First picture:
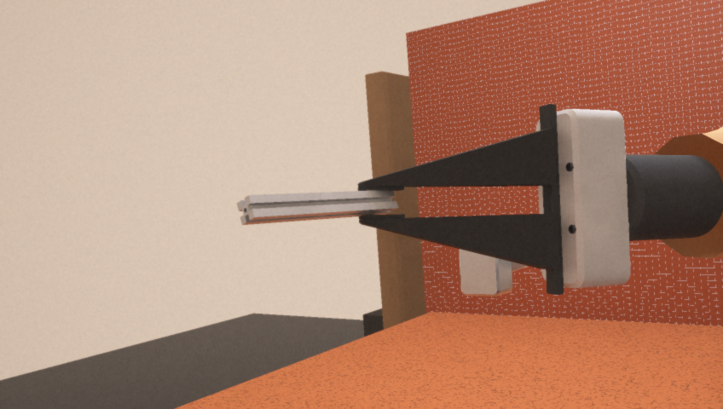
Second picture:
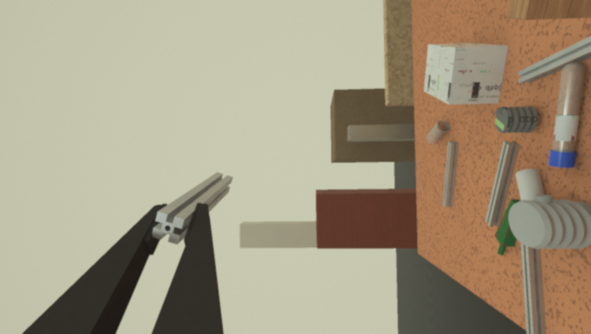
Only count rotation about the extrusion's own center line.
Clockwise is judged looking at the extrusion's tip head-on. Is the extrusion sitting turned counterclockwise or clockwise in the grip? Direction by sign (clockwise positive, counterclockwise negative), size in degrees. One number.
-18
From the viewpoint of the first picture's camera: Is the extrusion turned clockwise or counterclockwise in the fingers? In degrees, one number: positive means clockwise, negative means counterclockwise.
-18
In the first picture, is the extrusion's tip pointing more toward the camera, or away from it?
Toward
